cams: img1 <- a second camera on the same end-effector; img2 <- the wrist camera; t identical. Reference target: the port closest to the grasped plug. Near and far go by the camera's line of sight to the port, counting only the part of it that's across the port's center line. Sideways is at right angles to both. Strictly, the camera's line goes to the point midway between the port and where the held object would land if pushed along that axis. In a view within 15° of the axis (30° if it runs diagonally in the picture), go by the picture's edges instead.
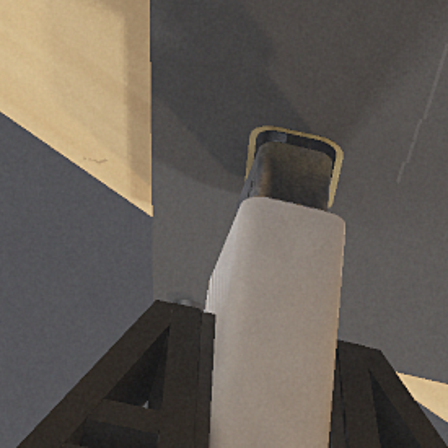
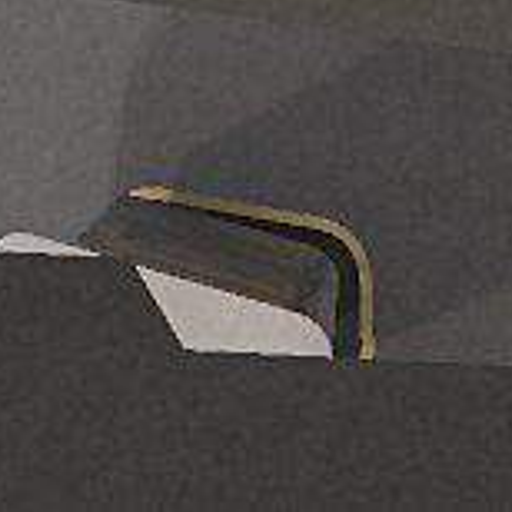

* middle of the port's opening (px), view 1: (292, 170)
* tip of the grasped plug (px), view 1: (283, 181)
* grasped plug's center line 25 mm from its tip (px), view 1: (257, 395)
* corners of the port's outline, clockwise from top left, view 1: (257, 125), (339, 143), (324, 211), (249, 194)
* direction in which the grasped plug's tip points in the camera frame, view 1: [0.11, -0.72, 0.69]
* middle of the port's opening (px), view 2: (240, 287)
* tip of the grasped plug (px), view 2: (216, 280)
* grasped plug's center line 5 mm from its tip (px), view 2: (184, 322)
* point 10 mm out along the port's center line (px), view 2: (154, 353)
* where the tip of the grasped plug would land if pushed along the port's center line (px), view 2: (226, 273)
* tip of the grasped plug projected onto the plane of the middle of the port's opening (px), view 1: (285, 172)
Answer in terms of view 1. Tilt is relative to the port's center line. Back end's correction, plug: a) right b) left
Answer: b
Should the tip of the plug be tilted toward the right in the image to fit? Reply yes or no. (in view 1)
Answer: yes
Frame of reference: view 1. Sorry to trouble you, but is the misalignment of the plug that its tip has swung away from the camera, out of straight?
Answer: Yes
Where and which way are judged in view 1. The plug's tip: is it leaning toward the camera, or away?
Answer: away
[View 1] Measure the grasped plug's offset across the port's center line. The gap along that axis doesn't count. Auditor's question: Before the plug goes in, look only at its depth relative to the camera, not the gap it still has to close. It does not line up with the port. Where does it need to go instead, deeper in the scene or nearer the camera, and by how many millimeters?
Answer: Nearer the camera, 1 mm
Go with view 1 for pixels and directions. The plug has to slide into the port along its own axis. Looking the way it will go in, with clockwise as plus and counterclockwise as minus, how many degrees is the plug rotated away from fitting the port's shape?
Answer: +9°
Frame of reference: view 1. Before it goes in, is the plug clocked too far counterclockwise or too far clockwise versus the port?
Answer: clockwise
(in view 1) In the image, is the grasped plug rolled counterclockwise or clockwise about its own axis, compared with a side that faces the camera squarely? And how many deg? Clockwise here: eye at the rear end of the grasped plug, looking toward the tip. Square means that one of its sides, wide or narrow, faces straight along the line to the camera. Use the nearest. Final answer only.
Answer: clockwise, 10 degrees
